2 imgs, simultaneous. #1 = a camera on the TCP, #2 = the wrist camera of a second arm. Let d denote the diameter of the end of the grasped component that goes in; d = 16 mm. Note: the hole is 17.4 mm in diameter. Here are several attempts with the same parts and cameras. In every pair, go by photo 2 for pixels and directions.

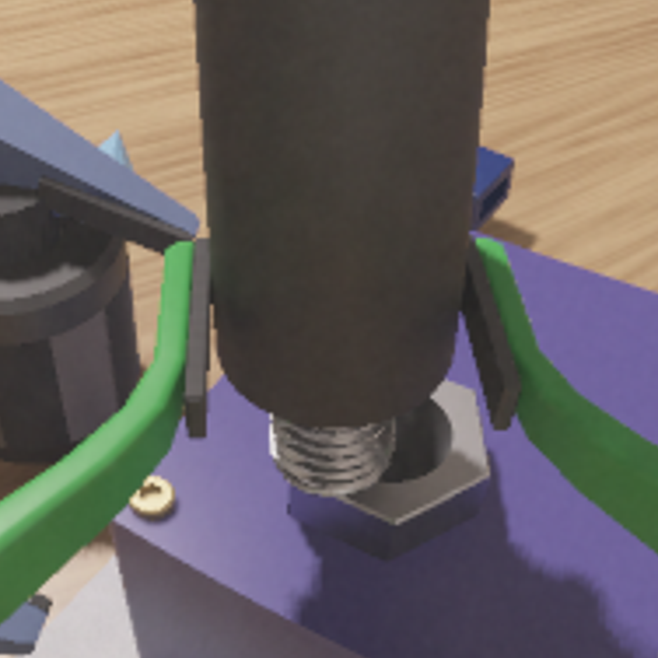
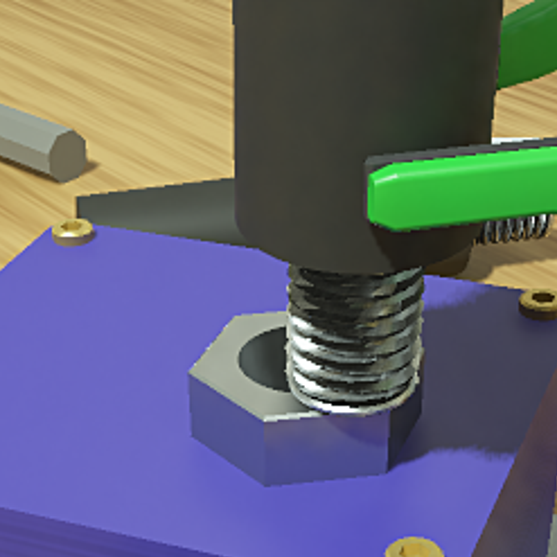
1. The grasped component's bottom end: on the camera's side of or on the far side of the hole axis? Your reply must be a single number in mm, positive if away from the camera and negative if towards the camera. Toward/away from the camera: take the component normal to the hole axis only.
-7
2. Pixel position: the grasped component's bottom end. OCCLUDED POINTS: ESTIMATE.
(351, 382)
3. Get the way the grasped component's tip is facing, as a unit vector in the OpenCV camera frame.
[0.02, 0.73, 0.69]

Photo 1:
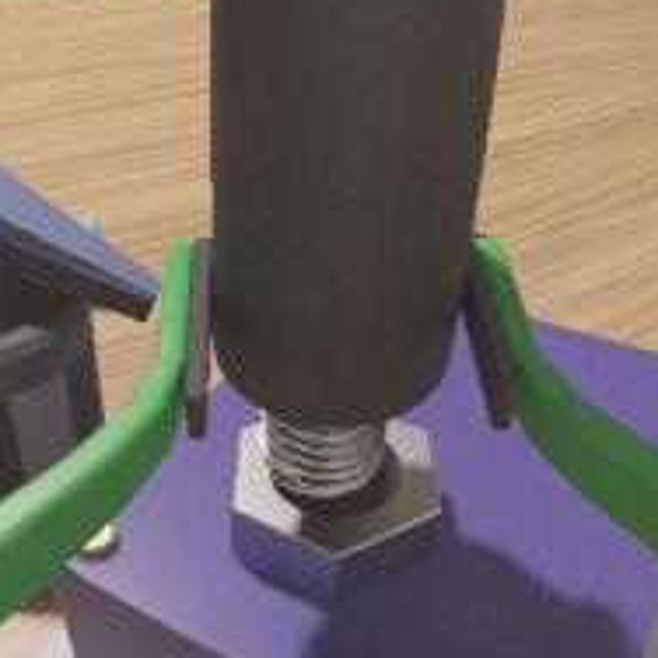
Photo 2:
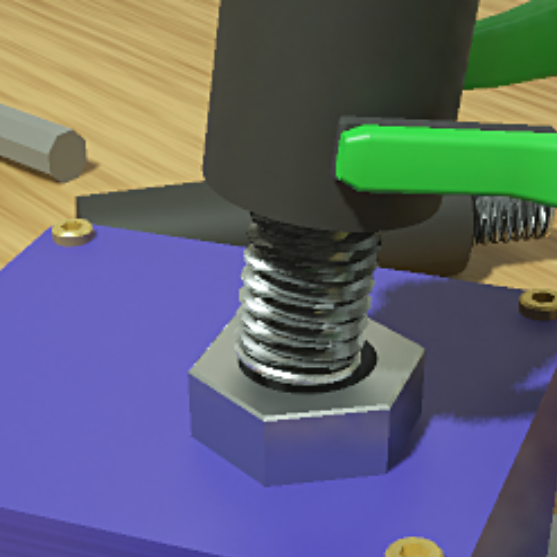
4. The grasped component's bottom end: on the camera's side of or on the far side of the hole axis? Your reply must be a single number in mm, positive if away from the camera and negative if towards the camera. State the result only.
-2
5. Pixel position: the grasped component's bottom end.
(296, 356)
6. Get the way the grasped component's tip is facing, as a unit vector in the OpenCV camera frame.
[-0.11, 0.77, 0.62]

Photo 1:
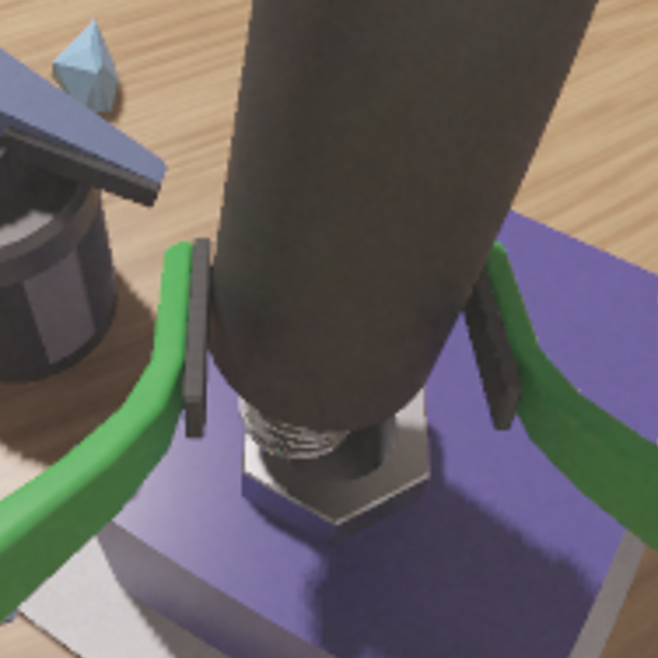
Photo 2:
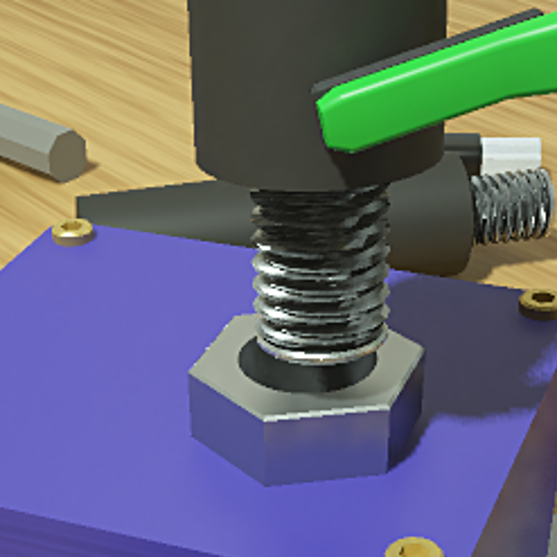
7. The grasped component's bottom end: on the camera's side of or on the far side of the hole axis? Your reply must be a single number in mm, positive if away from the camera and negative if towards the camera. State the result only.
-6
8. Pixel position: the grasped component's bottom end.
(321, 339)
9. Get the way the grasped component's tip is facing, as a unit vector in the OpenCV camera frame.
[0.04, 0.82, 0.58]

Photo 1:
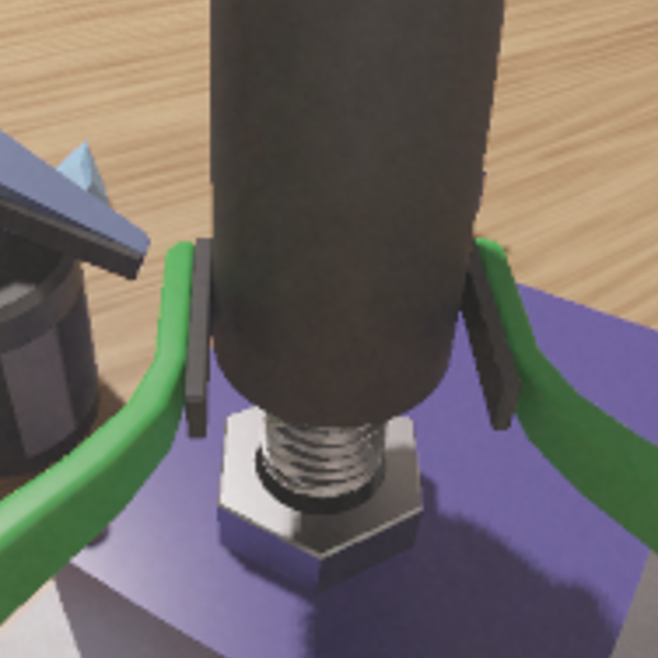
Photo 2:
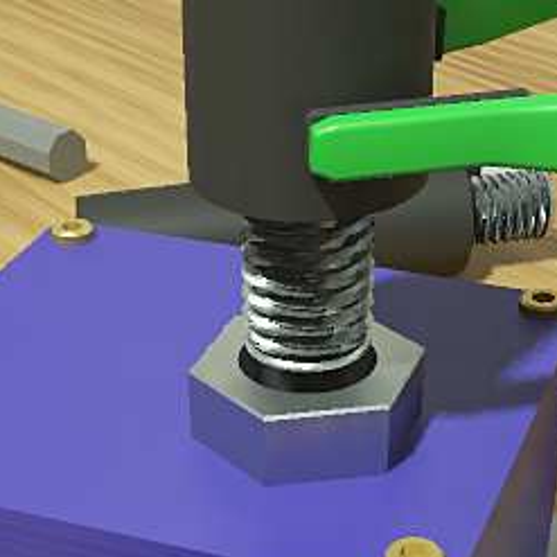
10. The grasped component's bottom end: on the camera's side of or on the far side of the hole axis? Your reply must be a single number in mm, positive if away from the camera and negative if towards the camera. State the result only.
0
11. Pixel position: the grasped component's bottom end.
(307, 343)
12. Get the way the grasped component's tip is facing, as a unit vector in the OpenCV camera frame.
[0.02, 0.76, 0.65]
